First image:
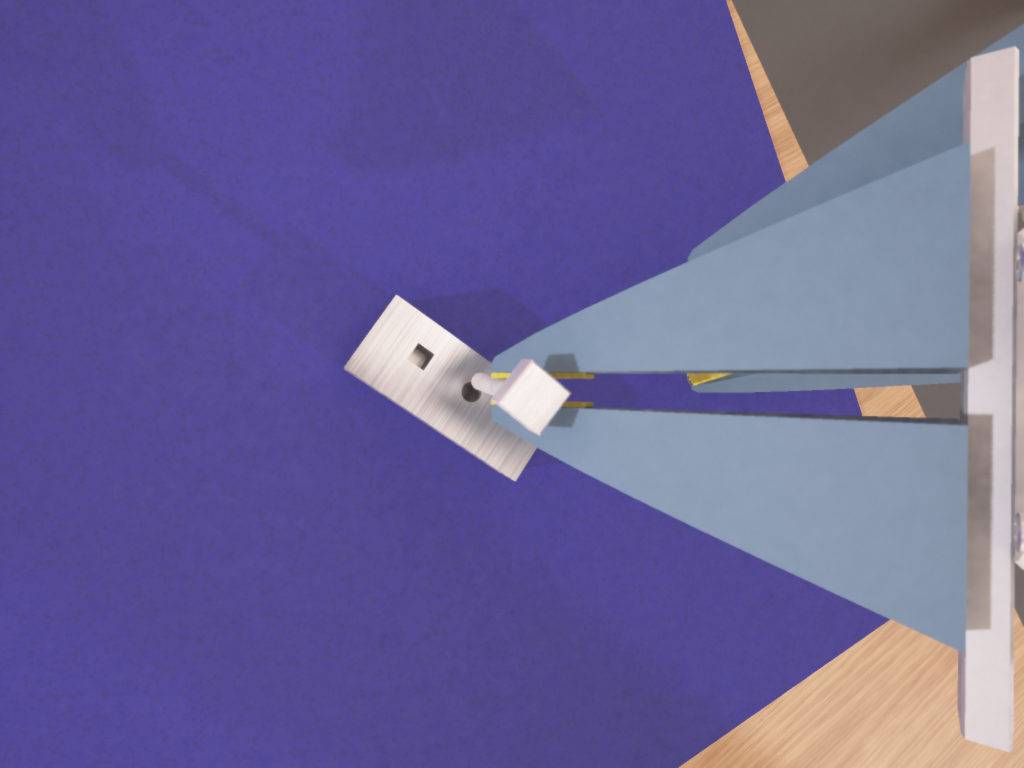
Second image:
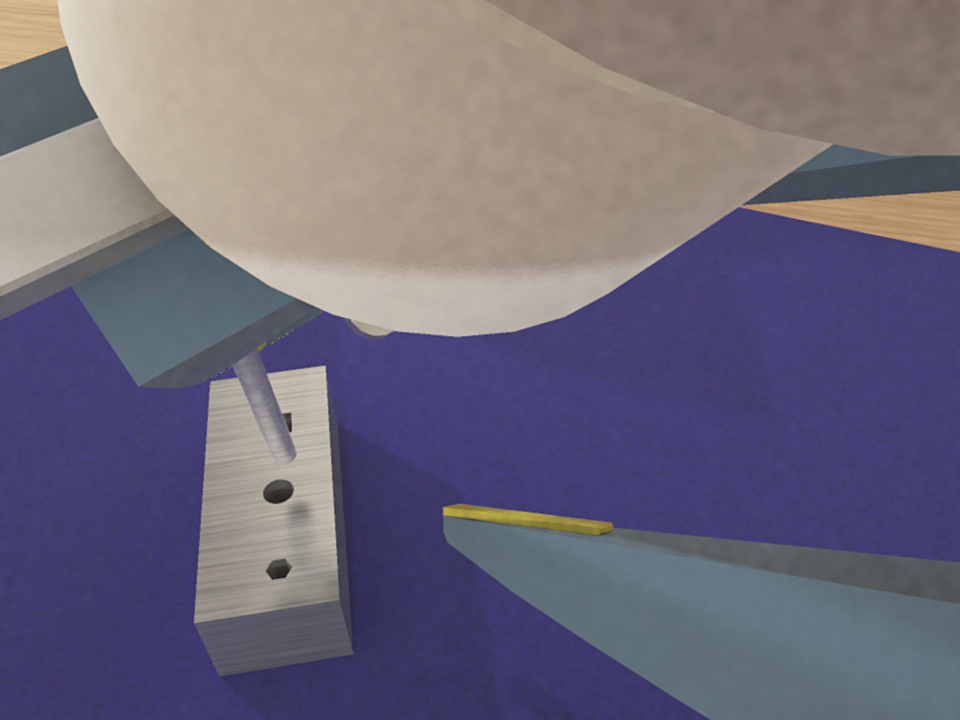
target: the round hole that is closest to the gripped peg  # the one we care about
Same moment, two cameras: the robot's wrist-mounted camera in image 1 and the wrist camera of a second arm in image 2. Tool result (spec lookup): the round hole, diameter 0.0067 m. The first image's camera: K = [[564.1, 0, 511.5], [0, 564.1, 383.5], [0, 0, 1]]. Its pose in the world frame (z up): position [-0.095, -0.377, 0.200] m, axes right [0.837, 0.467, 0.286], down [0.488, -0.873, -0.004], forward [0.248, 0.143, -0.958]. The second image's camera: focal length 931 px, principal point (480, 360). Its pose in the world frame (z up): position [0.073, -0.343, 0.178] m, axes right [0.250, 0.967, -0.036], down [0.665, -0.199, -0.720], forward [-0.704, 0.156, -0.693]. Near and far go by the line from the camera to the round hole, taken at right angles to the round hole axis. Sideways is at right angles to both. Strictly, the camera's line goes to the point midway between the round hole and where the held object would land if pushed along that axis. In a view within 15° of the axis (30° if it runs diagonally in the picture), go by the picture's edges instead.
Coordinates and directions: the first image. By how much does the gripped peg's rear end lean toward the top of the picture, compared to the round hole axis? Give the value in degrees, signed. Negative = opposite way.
-3.8

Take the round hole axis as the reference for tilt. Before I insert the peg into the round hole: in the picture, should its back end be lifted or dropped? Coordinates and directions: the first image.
Lifted

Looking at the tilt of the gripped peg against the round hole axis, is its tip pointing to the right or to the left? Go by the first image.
right

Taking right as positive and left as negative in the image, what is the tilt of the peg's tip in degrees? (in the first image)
1.6°

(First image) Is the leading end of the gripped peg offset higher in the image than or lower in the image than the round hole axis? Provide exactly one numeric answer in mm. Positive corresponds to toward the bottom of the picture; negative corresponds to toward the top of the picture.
-3
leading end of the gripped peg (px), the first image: (479, 381)
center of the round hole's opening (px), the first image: (471, 392)
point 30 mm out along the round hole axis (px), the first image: (495, 393)
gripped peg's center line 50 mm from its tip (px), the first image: (525, 394)
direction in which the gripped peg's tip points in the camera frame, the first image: [-0.26, -0.06, 0.96]
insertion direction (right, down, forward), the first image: [-0.29, 0.00, 0.96]
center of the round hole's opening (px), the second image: (278, 491)
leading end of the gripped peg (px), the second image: (284, 456)
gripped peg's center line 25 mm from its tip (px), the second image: (251, 373)
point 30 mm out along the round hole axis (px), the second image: (249, 394)
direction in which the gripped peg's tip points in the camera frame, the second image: [0.10, 0.70, 0.71]
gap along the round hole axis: 9 mm
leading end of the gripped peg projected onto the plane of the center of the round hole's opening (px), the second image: (292, 483)
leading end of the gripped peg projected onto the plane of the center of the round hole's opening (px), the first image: (473, 381)
